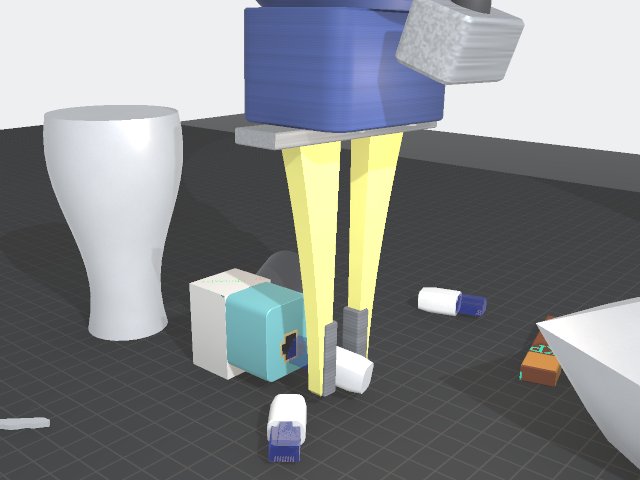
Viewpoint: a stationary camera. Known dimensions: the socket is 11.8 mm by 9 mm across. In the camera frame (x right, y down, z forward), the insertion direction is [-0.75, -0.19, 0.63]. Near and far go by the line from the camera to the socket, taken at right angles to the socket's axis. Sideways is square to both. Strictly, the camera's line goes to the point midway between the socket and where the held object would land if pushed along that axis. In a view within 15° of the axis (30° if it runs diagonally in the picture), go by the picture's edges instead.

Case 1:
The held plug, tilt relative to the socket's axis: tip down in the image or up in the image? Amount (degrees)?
0 degrees
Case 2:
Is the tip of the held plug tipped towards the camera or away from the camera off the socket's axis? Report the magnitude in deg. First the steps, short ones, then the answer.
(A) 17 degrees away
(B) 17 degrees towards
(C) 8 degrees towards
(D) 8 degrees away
Tip at (293, 348)
30 mm back along its center line: (352, 372)
If it were straight, that would be at (344, 368)
The difference has a component of 11.5 px away from the camera
At about 1.29 px/mm, that's 11.5 / 1.29 = 8.9 mm
Its tail end leans asin(8.9 / 30) = 17° that way, so its tip points towards the camera
Answer: B
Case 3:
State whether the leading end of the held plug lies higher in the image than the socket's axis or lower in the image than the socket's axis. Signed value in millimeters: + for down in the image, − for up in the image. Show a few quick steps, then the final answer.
Tip at (293, 348), socket at (290, 346)
Gap along the axis ≈ 1.8 mm
Pushed straight in, it lands at (290, 347)
Its miss has a component of 1.2 px down in the image
Scale that way ≈ 2.21 px/mm
Offset = 1.2 / 2.21 = 0.5 mm
Answer: 0.5
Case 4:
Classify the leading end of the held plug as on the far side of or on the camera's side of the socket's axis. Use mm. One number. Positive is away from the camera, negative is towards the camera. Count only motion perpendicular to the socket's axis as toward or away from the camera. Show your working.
Tip at (293, 348), socket at (290, 346)
Gap along the axis ≈ 1.8 mm
Pushed straight in, it lands at (290, 347)
Its miss has a component of 0.6 px away from the camera
Scale that way ≈ 1.37 px/mm
Offset = 0.6 / 1.37 = 0.4 mm
Answer: 0.4
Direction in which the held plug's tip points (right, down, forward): [-0.88, -0.29, 0.38]
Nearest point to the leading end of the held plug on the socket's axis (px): (293, 347)
